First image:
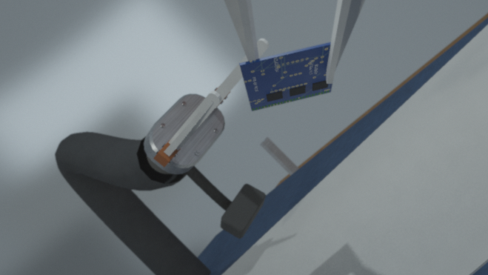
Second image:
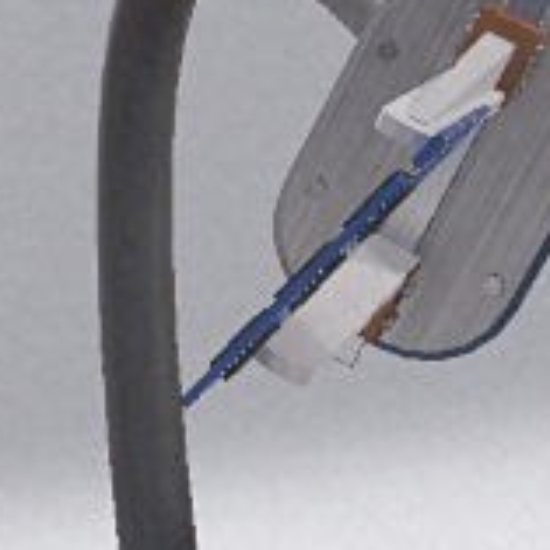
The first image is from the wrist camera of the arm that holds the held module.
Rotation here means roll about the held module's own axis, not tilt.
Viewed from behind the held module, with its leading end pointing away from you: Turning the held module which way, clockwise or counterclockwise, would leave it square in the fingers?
Clockwise
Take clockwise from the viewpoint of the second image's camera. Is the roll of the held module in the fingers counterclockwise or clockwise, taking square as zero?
Clockwise
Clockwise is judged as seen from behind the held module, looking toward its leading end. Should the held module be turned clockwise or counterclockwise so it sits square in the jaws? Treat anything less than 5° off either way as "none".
Clockwise
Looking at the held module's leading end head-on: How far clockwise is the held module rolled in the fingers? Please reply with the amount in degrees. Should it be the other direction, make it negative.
+15
